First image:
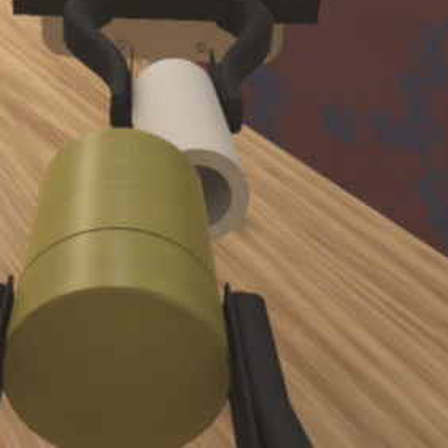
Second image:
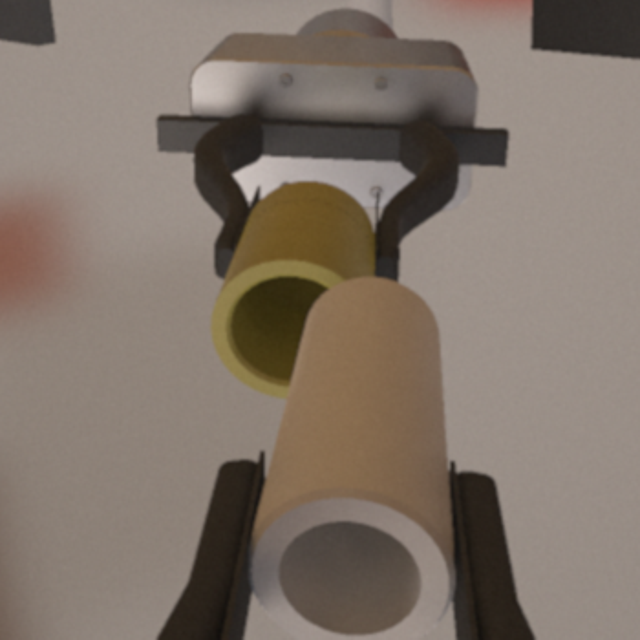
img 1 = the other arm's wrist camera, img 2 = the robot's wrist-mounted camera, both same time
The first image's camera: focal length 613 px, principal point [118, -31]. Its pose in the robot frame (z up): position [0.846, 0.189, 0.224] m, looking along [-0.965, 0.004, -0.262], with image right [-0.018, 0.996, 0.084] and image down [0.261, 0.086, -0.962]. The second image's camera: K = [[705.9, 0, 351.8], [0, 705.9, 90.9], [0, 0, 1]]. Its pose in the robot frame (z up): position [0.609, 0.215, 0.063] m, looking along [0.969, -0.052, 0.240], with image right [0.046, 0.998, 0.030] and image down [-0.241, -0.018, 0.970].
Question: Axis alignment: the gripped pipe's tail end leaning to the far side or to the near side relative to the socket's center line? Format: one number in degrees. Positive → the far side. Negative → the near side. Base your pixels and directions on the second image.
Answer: -2
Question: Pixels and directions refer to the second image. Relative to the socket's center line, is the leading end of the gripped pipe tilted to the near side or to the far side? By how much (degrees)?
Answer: far side, 2 degrees
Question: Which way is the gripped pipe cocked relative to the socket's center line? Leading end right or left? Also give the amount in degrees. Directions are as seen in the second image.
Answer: right, 2 degrees
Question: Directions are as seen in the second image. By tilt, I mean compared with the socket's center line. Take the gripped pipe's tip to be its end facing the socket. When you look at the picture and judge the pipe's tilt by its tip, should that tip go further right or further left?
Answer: The tip should go further left.
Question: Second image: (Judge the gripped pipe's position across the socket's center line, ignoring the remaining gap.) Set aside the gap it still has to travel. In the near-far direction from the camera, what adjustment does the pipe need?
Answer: Move it farther from the camera.
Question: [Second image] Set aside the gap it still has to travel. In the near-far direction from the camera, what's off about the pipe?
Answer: It's too near the camera.
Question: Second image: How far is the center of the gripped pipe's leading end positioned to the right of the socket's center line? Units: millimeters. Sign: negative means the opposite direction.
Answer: +15.8
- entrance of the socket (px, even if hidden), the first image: [121, 199]
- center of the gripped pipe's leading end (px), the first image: [194, 198]
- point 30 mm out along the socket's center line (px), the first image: [123, 119]
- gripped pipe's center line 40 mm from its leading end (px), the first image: [175, 110]
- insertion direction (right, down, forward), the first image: [-0.02, 0.31, -0.95]
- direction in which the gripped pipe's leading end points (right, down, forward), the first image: [0.02, 0.27, -0.96]
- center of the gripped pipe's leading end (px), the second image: [371, 337]
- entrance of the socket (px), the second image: [291, 332]
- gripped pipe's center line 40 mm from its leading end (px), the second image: [355, 516]
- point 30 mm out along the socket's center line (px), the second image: [268, 443]
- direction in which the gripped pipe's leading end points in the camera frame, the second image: [0.08, -0.25, 0.96]
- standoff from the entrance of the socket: 11.7 mm
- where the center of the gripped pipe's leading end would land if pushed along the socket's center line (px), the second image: [373, 301]
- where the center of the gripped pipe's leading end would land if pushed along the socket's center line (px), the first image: [199, 235]
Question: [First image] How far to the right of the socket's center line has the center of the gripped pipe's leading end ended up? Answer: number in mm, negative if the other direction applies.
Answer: +15.7
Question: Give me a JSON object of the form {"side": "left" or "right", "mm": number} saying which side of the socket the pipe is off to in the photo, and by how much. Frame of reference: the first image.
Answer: {"side": "right", "mm": 15.7}
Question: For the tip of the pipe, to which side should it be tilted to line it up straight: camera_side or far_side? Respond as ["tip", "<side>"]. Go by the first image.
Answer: ["tip", "far_side"]
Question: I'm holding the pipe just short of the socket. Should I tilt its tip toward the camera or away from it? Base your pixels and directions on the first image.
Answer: Away from the camera.
